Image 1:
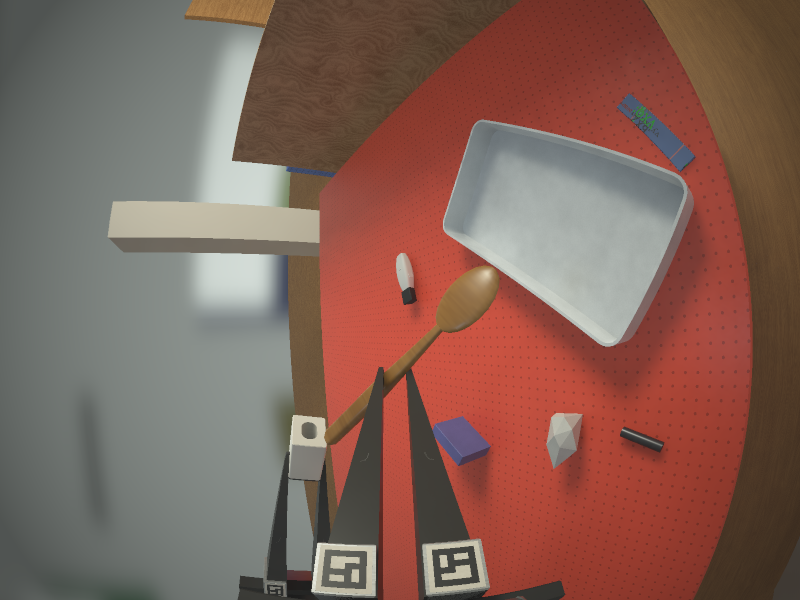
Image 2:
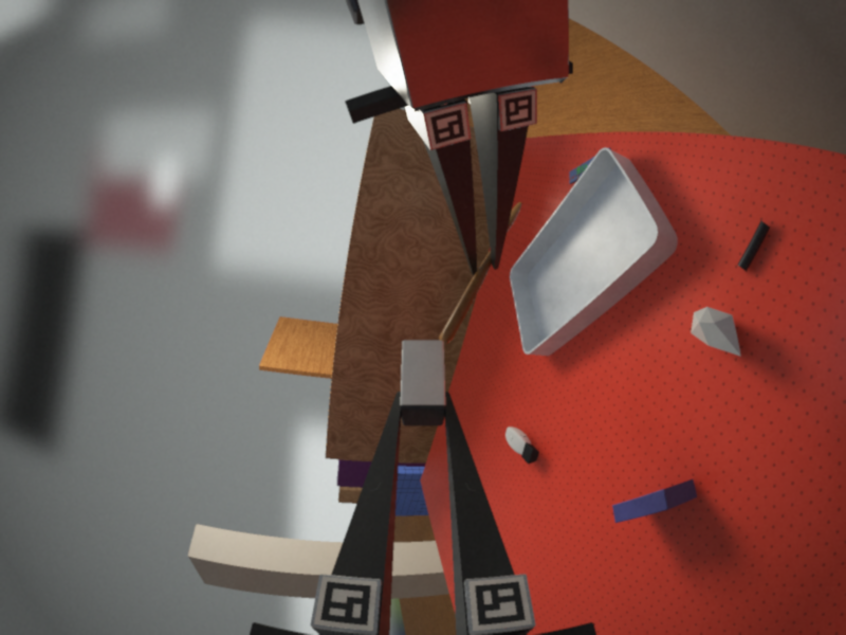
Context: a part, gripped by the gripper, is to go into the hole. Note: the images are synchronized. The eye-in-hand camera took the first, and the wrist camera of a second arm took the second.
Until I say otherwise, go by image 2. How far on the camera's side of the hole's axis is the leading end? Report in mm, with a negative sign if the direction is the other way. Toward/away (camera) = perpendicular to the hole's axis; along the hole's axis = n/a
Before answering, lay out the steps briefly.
Image 2: leading end at (443, 342), hole at (422, 352)
Image 1: leading end at (327, 440), hole at (309, 430)
Let g be the gap along the axis, d the offset away from image 2's camera, and s the offset to the right in image 2
s ≈ 11.1 mm
In image 2 it looks 5.2 mm out along the axis: 0.87 g - 0.5 d + 0.02 s = 5.2
In image 1 it looks -4.2 mm out along the axis: 0.69 g + 0.72 d + 0.07 s = -4.2
Solving: g = 1.1 mm, d = -8.0 mm
Answer: 8.0
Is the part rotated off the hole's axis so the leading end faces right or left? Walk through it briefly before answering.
Leading end at (443, 342)
50 mm back along its center line: (477, 280)
If it were straight, that would be at (440, 272)
The difference has a component of 36.7 px right
At about 1.62 px/mm, that's 36.7 / 1.62 = 22.7 mm
Its rear end leans asin(22.7 / 50) = 27° that way, so its leading end points left
Answer: left
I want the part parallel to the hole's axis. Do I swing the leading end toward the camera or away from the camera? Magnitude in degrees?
away, 2°
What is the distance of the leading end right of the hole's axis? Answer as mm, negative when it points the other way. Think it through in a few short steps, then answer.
Leading end at (443, 342), hole at (422, 352)
Gap along the axis ≈ 1.2 mm
Pushed straight in, it lands at (443, 344)
Its miss has a component of 20.5 px right
Scale that way ≈ 1.85 px/mm
Offset = 20.5 / 1.85 = 11.1 mm
Answer: 11.1
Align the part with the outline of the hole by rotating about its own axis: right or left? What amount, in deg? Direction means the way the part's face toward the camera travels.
left, 19°
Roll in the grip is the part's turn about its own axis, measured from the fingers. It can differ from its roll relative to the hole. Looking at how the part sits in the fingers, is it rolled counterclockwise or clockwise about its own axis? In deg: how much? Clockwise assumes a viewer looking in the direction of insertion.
counterclockwise, 34°
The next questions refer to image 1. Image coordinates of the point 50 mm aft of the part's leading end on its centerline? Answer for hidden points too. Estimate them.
(379, 389)
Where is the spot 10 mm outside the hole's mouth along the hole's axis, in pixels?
(311, 419)
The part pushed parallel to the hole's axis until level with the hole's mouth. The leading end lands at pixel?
(327, 441)
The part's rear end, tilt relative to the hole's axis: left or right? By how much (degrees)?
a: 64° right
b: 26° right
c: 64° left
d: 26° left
b
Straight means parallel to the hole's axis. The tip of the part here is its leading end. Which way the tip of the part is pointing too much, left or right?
It points too much to the left.
